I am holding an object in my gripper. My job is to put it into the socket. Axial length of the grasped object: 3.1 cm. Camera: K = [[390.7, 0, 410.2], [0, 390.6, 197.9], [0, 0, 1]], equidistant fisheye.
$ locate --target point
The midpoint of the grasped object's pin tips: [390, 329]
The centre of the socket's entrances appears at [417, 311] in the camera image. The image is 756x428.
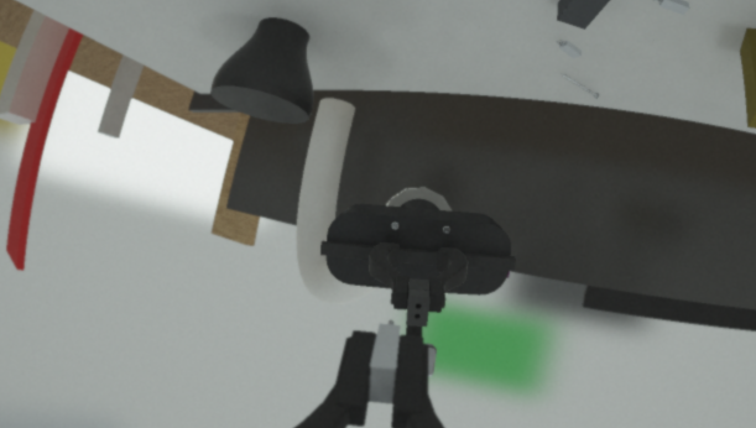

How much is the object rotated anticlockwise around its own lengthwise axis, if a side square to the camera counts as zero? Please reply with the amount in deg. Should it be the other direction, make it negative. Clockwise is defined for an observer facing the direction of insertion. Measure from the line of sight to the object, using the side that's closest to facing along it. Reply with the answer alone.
4
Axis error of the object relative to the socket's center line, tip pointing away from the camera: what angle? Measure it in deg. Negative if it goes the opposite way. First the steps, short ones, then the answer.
If it were straight, the object would be seen about 27° from end-on
It's seen about 27° from end-on
Its rear end leans 27 - 27 = 0°
So: 0
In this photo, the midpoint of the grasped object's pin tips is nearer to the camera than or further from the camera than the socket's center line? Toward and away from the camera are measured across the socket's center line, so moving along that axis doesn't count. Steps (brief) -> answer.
Tip at [390, 329], socket at [417, 311]
Gap along the axis ≈ 52.5 mm
Pushed straight in, it lands at [398, 276]
Its miss has a component of 34.1 px nearer to the camera
Scale that way ≈ 2.08 px/mm
Offset = 34.1 / 2.08 = 16.4 mm
So: nearer
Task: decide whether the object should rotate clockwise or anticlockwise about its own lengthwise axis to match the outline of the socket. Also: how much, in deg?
0 deg
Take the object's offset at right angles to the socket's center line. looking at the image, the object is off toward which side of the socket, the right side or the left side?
the left side
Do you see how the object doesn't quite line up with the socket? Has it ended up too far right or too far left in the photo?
It's ended up too far left.
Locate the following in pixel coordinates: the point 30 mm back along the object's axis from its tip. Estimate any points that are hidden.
[382, 383]
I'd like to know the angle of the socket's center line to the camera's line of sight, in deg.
24 deg
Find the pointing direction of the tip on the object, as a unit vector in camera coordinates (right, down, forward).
[0.02, -0.13, 0.99]
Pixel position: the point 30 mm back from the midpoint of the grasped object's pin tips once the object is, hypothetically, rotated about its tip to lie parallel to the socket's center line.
[382, 383]
